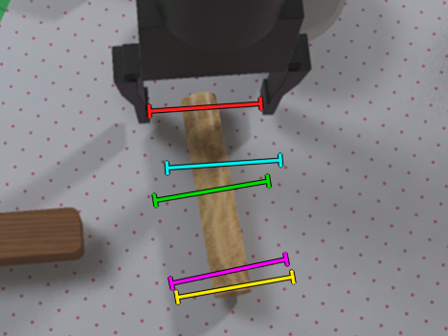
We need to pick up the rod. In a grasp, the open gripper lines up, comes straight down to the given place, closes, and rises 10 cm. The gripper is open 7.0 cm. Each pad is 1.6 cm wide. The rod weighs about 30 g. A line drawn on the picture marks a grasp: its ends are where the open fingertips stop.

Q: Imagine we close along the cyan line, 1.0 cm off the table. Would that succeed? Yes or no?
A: Yes
